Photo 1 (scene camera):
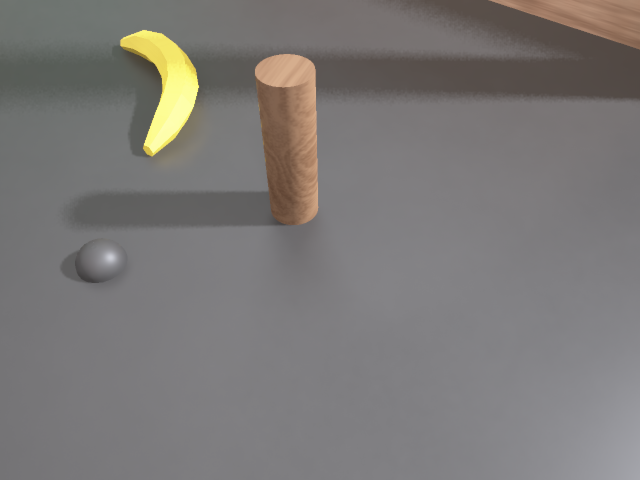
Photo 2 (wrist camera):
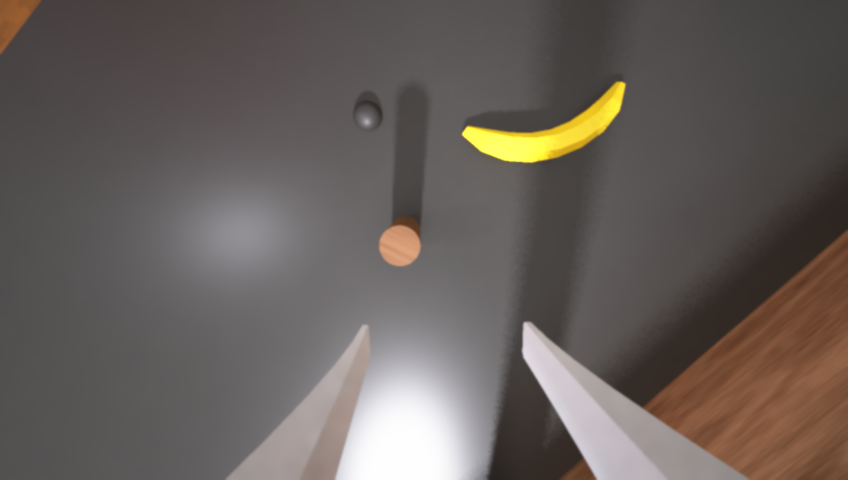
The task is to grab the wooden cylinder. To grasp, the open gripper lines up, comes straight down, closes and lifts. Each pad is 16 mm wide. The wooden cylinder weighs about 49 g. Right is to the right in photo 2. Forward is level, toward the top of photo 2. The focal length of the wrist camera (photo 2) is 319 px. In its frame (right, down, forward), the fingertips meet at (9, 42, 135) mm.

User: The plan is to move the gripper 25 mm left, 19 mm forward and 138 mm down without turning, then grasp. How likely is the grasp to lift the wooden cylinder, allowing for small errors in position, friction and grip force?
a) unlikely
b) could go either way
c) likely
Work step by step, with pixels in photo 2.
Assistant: Open fingertips: (365, 245) and (442, 243)
Their height above the table: 82 mm
Way in: clear.
The fingers overlap it by 21 mm from their tips.
Width at the pads: 31 mm
Once gripped, the pads press on it head-on.
Weight: about 49 g
Center of mass: (403, 237), 3 mm horizontally from the middle of where it's gripped
The pads can hold that.
Answer: c

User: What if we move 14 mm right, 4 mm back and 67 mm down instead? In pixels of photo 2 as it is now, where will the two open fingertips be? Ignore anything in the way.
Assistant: (409, 299) and (511, 297)

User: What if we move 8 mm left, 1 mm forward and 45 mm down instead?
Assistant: (368, 304) and (483, 301)
